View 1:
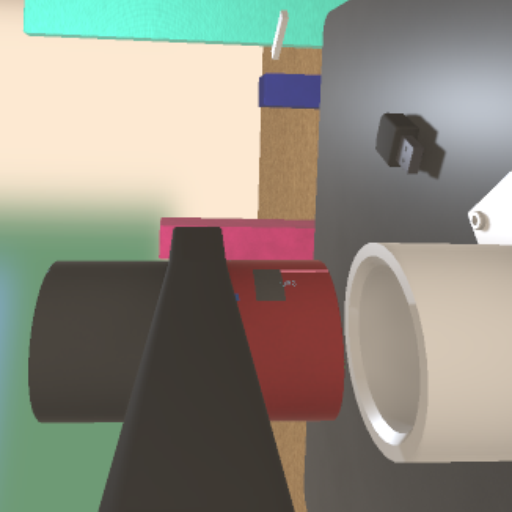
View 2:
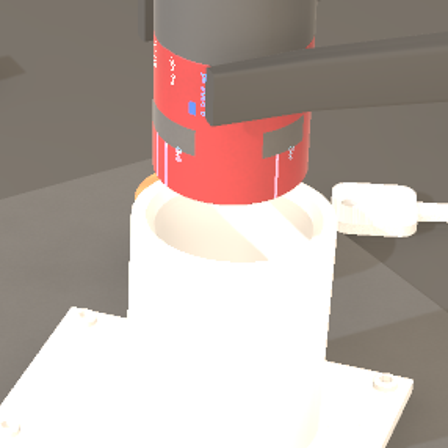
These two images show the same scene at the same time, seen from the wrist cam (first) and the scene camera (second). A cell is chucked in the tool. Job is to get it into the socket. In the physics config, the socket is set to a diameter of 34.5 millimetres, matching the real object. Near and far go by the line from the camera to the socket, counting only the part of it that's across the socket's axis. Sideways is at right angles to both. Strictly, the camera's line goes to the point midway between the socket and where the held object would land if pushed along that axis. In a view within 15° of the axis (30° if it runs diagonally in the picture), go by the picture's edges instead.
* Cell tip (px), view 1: (324, 336)
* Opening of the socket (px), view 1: (378, 344)
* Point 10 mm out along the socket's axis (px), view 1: (334, 344)
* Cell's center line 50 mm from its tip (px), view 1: (101, 337)
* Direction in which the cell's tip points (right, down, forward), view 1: [1.00, 0.00, 0.02]
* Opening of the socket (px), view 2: (234, 216)
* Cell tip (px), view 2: (230, 164)
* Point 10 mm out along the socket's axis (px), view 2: (237, 175)
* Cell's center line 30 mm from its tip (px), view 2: (234, 36)
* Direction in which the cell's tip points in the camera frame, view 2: [0.00, 0.75, 0.67]
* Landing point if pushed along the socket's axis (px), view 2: (227, 215)
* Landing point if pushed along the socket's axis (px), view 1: (377, 336)
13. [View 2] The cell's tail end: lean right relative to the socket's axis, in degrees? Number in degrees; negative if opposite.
-2
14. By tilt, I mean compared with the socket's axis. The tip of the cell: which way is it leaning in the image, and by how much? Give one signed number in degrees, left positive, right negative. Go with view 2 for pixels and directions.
-2°
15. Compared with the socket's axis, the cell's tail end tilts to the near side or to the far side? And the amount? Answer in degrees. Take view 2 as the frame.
Near side, 3 deg
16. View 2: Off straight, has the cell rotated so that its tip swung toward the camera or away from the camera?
Away from the camera
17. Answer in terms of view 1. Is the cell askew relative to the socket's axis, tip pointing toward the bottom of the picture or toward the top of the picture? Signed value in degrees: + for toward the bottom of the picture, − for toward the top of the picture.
0
